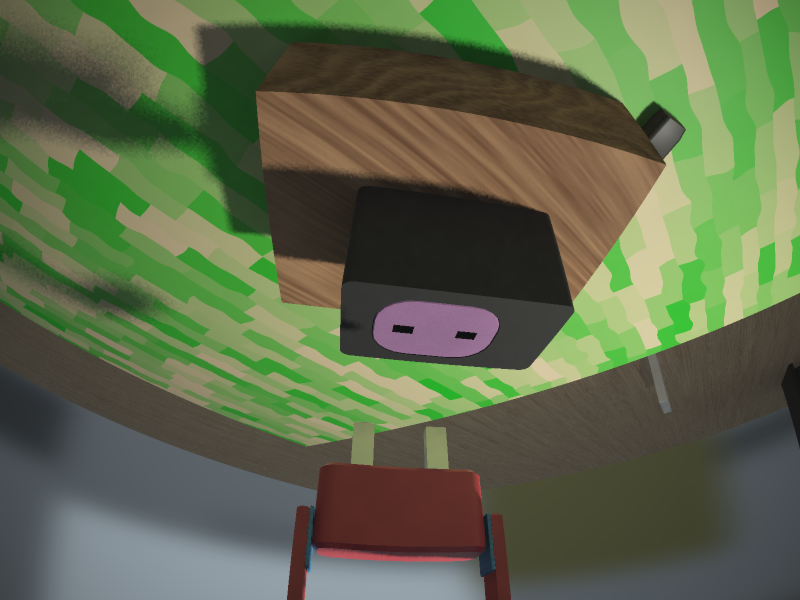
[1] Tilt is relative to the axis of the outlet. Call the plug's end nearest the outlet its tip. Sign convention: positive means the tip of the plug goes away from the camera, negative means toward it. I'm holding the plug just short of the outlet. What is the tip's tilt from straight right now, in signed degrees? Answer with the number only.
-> 11
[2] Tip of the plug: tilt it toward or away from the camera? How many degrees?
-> Toward, 11°
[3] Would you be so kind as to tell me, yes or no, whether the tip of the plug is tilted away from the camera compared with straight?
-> Yes
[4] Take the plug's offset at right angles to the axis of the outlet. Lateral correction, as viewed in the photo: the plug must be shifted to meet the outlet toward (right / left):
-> Right
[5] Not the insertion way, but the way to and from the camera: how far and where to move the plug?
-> 2.2 mm closer to the camera
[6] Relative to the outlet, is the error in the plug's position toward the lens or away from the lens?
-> Away from the lens
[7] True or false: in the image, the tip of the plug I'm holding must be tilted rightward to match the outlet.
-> True
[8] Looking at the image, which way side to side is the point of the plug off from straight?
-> Left
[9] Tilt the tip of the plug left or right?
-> Right
